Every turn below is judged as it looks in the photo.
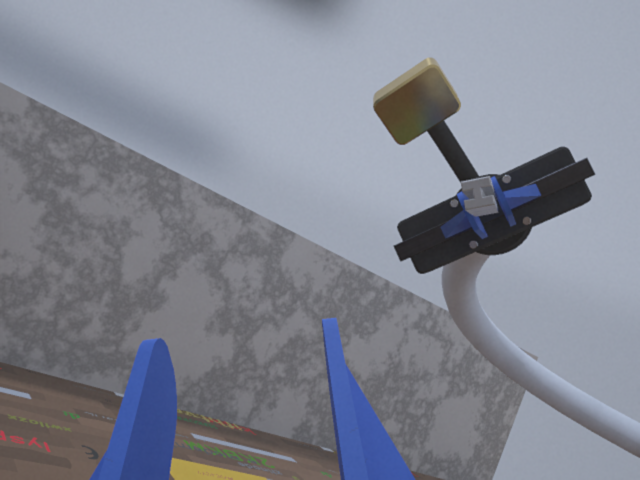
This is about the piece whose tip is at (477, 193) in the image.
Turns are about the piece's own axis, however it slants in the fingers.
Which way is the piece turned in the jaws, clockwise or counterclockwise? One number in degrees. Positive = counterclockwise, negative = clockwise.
-14

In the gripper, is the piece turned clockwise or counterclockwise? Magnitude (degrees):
Clockwise, 14 degrees
